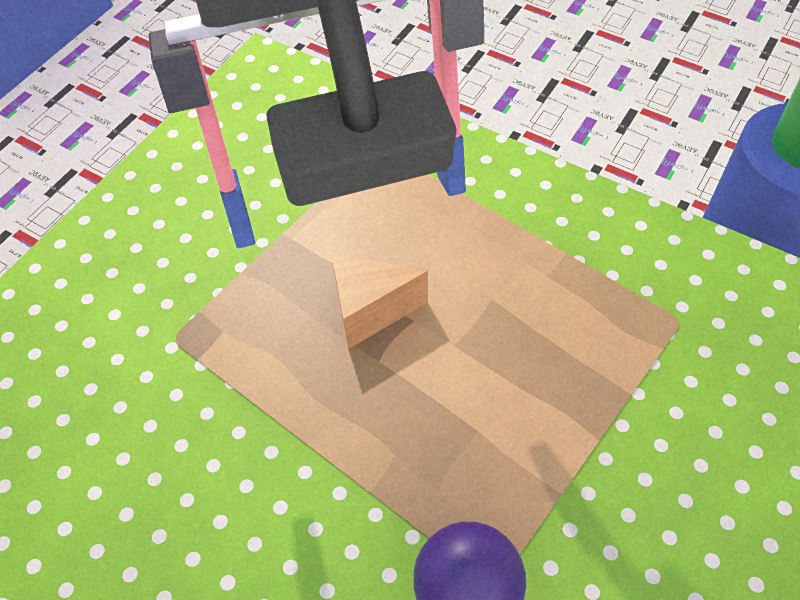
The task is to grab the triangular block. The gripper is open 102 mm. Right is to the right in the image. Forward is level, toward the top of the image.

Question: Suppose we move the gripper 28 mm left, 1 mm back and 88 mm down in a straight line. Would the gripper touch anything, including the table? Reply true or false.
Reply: true
